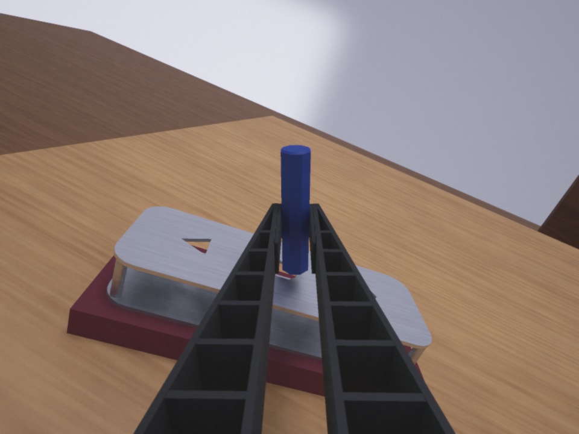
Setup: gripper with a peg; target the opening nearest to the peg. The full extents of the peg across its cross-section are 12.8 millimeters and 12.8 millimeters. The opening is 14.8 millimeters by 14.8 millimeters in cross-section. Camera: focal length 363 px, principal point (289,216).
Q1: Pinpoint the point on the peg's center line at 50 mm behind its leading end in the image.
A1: (295,173)
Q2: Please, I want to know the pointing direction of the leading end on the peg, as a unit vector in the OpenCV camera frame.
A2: [0.00, 0.90, 0.44]
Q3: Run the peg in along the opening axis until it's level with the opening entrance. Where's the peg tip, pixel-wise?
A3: (292,274)
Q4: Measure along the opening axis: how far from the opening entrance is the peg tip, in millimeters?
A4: 3.9 mm
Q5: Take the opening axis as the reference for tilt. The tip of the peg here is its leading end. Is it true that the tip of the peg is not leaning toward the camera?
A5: Yes
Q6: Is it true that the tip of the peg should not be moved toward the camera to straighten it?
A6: No
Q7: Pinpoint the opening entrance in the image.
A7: (283,268)
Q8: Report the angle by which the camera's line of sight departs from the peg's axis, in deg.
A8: 56 deg
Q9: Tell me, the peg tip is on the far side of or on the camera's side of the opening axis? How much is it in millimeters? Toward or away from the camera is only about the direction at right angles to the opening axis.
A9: camera's side, 1.3 mm
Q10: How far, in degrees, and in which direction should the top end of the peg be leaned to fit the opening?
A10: 19° to the right
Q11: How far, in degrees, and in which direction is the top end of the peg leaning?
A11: 19° to the left
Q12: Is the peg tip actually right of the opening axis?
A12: yes
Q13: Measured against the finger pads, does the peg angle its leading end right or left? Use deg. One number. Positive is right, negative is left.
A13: 0
